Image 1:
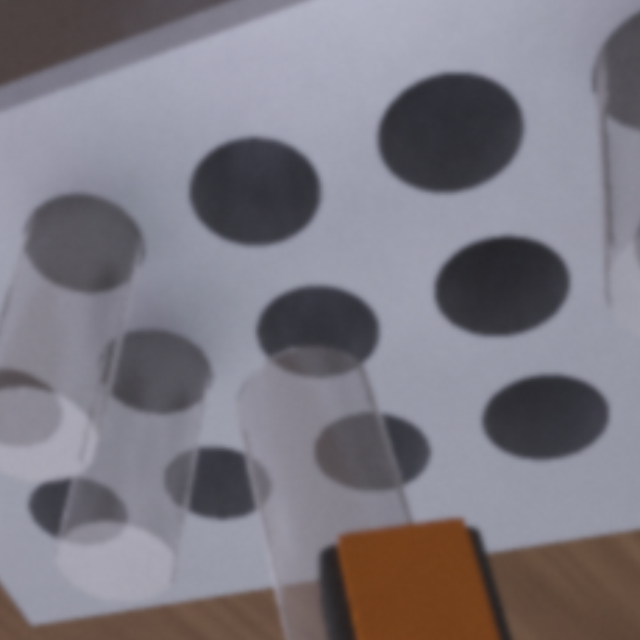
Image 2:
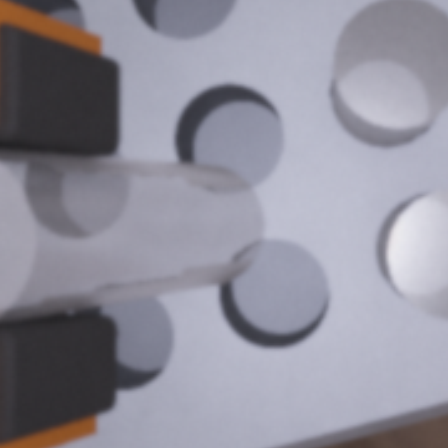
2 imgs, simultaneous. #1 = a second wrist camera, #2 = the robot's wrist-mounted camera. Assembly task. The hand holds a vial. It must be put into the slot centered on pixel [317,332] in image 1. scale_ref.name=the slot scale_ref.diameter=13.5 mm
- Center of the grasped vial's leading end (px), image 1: (301, 393)
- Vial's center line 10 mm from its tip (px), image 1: (320, 463)
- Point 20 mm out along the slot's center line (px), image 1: (302, 462)
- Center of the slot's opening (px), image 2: (229, 138)
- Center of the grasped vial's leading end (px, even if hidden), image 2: (209, 225)
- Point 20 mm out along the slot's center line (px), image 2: (215, 127)
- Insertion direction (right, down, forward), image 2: [0.14, -0.02, 0.99]
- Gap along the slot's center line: 21 mm
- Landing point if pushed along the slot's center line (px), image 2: (224, 225)
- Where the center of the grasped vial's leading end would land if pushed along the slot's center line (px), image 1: (318, 256)
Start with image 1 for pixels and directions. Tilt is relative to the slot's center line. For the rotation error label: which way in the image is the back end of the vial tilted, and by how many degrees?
Right, 14°
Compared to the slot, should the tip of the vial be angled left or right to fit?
Right.
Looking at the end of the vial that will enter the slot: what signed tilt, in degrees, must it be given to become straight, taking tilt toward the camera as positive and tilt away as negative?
3°
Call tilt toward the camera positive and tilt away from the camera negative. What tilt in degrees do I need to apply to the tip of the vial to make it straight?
+3°
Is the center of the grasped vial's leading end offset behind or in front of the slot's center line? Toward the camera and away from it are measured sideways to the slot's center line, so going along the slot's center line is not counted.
In front
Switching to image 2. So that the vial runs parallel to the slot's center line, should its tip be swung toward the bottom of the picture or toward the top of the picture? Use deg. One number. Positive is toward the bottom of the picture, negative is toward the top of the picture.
1
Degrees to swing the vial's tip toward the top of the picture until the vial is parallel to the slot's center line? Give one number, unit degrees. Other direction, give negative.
-1
